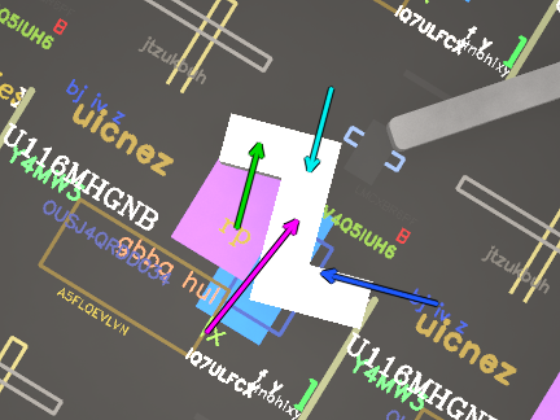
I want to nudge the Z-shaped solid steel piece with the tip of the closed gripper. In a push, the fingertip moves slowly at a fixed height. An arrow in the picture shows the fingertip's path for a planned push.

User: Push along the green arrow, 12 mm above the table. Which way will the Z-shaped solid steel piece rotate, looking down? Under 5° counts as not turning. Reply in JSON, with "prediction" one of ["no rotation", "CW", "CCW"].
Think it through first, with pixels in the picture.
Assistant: The push goes from (237, 227) to (259, 145).
In the picture, it goes mostly up.
The center of mass is at (294, 221).
The push's line passes left of the center of mass.
Pushing up, left of the center of mass, turns it clockwise.
Answer: {"prediction": "CW"}
